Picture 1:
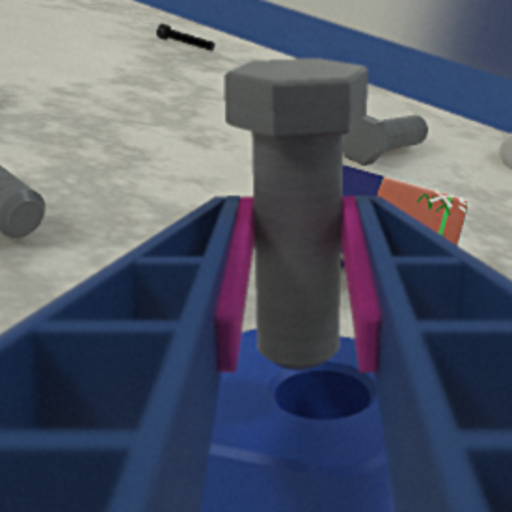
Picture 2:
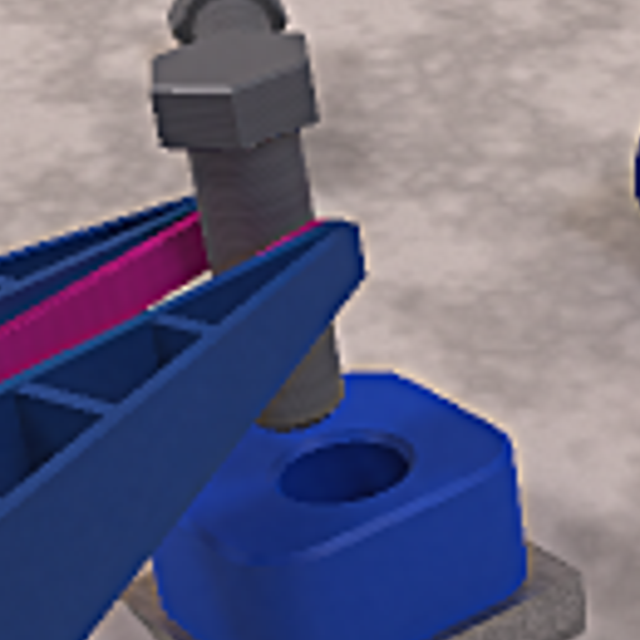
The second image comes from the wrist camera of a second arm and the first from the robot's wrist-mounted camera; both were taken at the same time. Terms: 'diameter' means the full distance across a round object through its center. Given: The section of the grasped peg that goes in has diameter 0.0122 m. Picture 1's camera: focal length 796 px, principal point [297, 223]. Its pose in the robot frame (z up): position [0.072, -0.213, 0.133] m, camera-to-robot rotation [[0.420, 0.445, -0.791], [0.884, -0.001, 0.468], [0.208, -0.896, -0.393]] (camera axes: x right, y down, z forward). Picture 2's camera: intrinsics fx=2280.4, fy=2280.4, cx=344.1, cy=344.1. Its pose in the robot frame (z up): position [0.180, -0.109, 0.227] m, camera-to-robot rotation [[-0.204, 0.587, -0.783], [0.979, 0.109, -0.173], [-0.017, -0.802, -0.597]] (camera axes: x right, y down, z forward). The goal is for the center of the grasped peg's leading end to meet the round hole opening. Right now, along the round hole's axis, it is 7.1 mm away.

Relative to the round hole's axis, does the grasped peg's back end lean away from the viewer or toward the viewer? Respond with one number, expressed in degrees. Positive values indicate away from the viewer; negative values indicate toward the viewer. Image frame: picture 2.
0
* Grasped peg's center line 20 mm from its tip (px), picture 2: [263, 252]
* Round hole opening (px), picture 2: [341, 465]
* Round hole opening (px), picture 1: [322, 388]
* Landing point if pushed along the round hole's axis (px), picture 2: [303, 468]
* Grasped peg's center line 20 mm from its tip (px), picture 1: [297, 229]
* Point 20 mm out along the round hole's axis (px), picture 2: [316, 306]
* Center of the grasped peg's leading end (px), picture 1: [298, 355]
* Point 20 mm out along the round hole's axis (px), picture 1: [323, 268]

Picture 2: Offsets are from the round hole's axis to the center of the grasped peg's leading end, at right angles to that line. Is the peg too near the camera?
No
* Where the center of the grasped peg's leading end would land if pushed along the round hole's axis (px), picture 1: [298, 396]
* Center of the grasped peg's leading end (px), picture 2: [293, 413]
